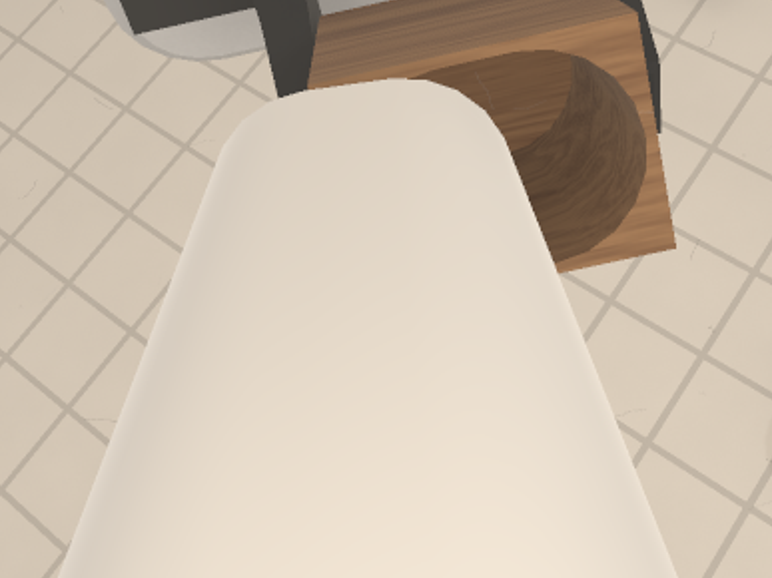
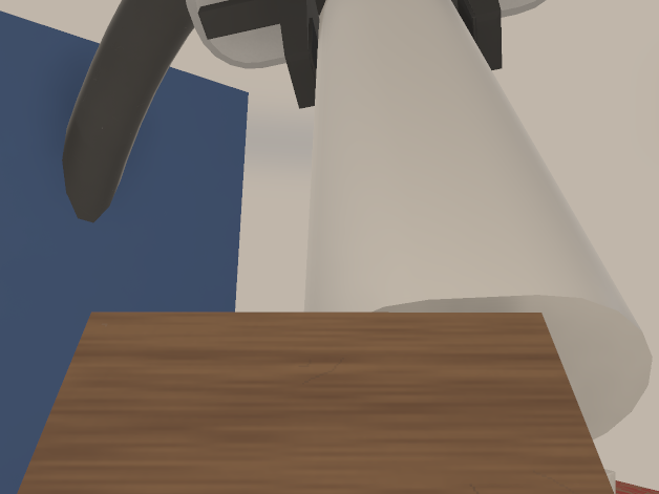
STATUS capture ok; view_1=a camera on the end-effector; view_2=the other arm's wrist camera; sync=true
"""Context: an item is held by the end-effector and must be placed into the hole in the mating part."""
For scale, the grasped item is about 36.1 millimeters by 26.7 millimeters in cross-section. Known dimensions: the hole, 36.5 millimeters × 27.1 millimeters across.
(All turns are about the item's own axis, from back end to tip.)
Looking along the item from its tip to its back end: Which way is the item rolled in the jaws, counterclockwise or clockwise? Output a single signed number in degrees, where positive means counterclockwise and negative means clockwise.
-8

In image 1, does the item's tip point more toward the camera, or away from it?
Away

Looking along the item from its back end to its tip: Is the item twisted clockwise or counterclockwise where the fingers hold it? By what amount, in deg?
Counterclockwise, 8 deg

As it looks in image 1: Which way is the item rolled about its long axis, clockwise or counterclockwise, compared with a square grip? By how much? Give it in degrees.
Counterclockwise, 8 deg

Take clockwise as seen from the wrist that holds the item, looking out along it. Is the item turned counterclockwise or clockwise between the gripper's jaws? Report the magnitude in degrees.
Counterclockwise, 8 deg
